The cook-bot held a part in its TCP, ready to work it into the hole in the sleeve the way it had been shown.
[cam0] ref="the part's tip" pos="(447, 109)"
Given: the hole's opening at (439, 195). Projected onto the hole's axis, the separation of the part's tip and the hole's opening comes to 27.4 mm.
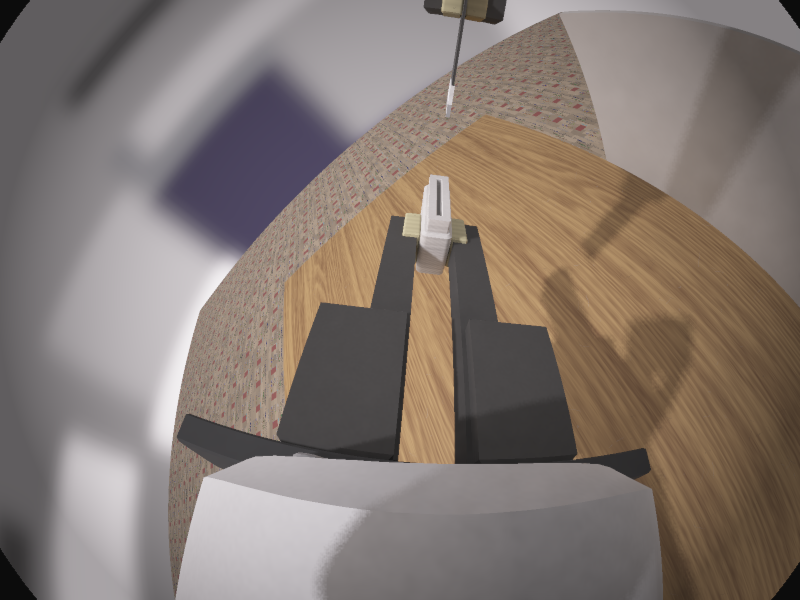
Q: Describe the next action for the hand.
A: Swing the part's tail end 4 deg closer to the camera, pivoting on its tip. Roll it 3 deg counterclockwise, as seen from its tail end. Shift the part 1.9 mm right and 11.8 mm closer to the camera. Then push it straight in.
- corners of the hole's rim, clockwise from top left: (437, 178), (441, 179), (442, 215), (437, 214)
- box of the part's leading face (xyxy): [445, 103, 449, 117]
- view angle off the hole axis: 58 deg
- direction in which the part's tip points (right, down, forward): [-0.09, 0.65, 0.75]
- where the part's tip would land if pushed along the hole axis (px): (436, 178)
